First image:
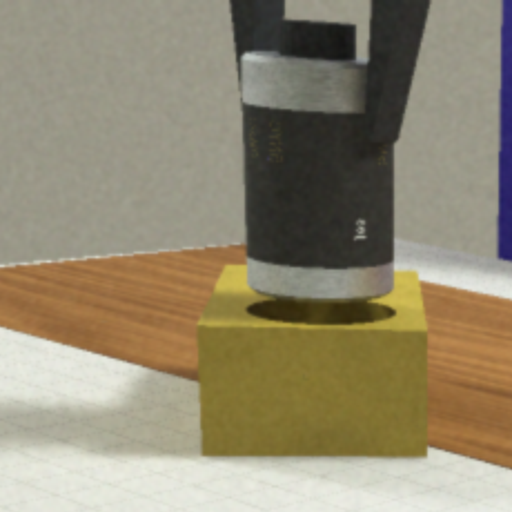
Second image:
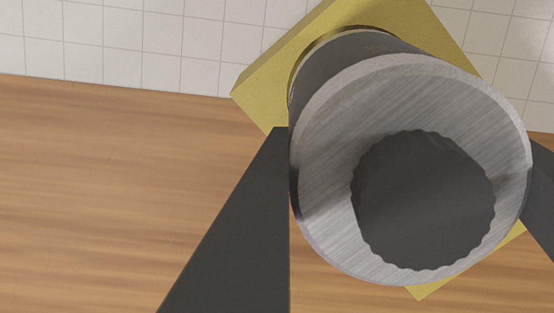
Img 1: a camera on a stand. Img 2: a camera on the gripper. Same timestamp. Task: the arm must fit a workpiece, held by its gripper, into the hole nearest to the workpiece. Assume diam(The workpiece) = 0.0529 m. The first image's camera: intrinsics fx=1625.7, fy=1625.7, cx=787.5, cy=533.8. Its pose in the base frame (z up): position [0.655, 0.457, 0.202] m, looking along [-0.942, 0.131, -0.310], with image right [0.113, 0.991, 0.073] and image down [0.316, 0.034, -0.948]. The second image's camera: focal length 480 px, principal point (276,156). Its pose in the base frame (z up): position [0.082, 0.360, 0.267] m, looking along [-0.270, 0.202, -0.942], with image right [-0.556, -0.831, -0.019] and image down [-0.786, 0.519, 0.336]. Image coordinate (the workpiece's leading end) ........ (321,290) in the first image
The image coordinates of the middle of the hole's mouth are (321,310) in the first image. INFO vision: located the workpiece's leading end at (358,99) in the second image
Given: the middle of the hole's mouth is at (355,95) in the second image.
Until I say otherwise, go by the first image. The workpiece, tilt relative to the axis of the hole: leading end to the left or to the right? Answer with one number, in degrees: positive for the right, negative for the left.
-0.2

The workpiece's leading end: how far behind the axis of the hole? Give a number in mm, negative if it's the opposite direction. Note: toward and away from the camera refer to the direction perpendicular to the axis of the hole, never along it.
0.0
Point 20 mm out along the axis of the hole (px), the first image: (321,257)
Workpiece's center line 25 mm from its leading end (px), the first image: (320,223)
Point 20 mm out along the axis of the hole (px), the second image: (362,107)
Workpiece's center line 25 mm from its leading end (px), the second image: (368,116)
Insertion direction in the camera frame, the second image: [0.02, -0.34, 0.94]
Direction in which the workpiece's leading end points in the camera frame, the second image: [0.02, -0.34, 0.94]
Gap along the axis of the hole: 7.7 mm
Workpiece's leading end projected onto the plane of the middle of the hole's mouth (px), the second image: (355,95)
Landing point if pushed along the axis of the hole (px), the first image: (321,310)
